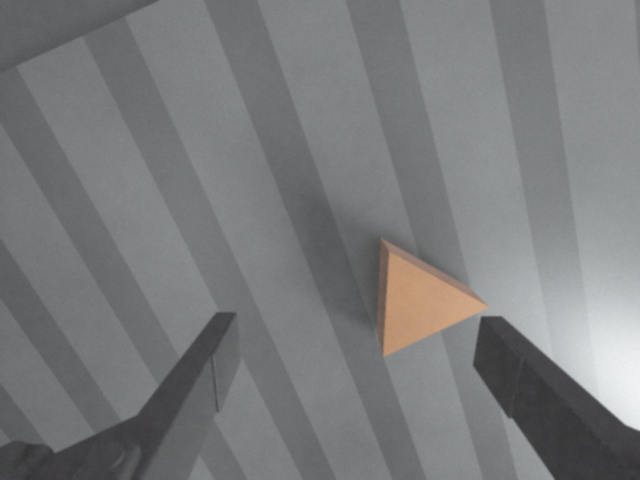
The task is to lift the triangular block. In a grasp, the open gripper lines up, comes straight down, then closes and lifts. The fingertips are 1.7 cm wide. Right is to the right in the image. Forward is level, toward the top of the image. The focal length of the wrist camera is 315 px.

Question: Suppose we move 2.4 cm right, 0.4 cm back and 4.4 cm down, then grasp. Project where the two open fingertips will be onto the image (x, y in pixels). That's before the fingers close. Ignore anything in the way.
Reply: (319, 287) and (484, 289)

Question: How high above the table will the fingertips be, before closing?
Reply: 0.4 cm

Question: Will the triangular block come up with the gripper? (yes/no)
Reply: yes
